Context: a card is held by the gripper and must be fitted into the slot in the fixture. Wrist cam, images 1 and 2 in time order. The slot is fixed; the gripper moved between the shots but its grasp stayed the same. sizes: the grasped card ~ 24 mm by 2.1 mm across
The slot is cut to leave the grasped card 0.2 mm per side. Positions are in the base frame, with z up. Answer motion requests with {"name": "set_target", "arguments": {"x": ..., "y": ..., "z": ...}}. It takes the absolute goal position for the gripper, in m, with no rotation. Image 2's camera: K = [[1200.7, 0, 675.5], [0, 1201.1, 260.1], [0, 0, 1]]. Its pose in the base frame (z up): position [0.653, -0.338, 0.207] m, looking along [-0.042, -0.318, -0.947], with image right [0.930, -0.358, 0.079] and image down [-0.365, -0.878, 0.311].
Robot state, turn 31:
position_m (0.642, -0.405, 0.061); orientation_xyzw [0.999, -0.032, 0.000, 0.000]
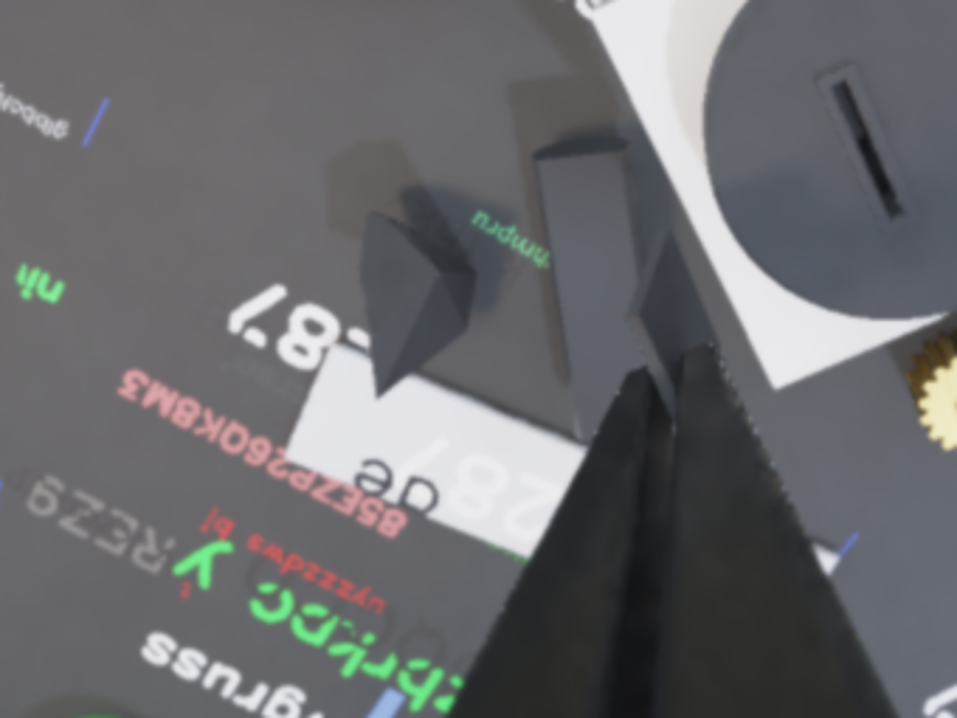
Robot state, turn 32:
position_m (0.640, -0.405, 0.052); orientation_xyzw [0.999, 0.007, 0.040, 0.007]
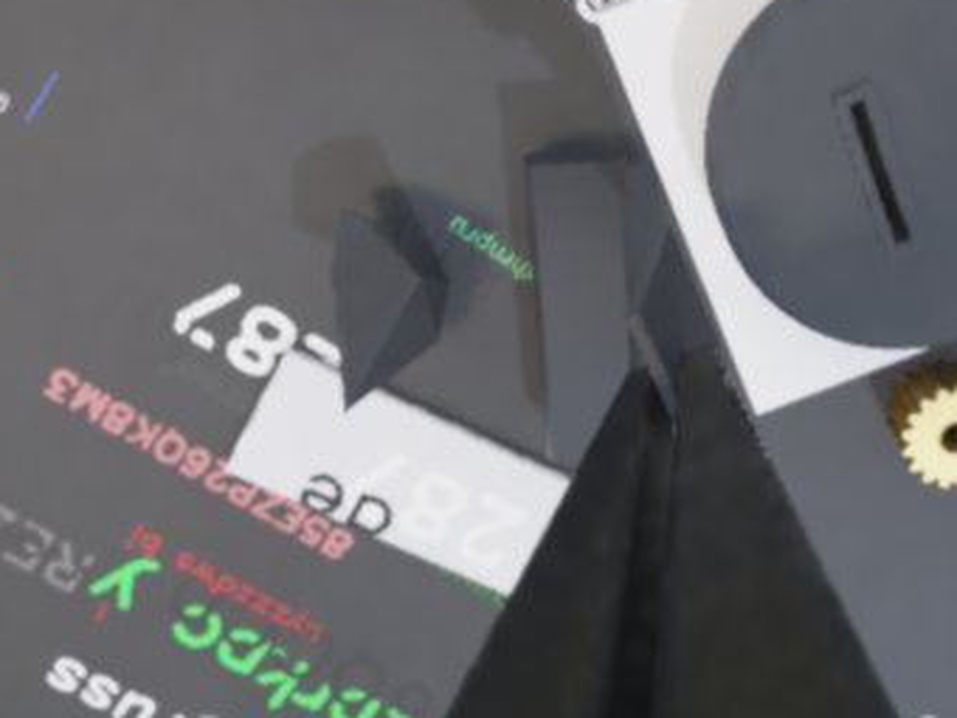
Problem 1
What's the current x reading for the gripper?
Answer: 0.640 m
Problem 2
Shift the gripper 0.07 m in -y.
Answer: {"name": "set_target", "arguments": {"x": 0.640, "y": -0.475, "z": 0.052}}
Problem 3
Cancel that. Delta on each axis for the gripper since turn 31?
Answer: (-0.002, 0.000, -0.009)
